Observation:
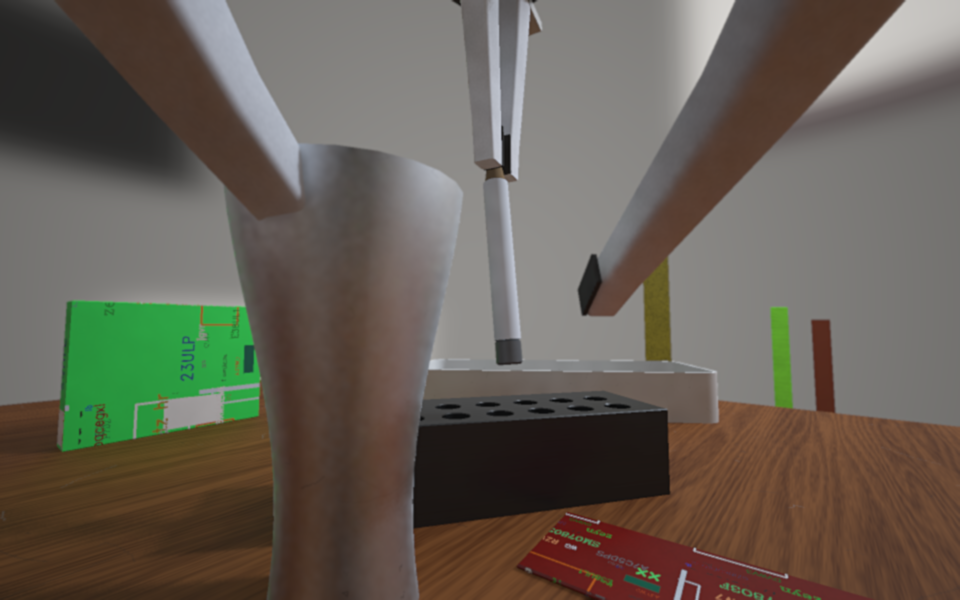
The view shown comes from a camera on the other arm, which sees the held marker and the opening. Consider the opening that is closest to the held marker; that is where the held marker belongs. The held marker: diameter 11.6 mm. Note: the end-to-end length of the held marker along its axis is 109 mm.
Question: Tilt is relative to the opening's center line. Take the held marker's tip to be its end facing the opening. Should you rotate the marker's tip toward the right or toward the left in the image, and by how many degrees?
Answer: Toward the left, 4°
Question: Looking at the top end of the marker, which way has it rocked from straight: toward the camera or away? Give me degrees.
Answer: Away from the camera, 6°
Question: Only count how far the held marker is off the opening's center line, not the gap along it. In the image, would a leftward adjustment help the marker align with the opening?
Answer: Yes
